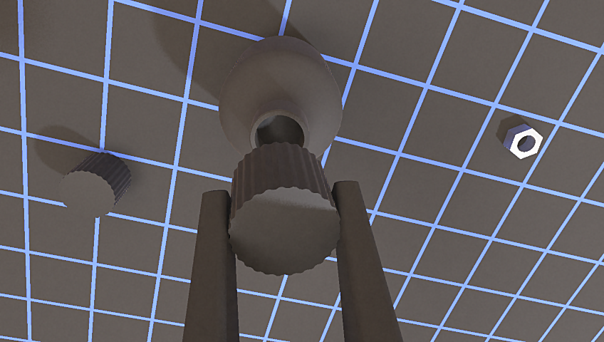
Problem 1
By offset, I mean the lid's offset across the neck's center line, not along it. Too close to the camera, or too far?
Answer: Too far.
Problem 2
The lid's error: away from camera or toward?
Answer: Away from the camera.
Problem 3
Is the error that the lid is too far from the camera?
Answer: Yes
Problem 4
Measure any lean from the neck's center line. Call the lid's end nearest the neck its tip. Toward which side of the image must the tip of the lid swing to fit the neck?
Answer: Right
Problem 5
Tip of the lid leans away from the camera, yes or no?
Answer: No
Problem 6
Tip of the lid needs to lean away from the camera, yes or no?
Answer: Yes
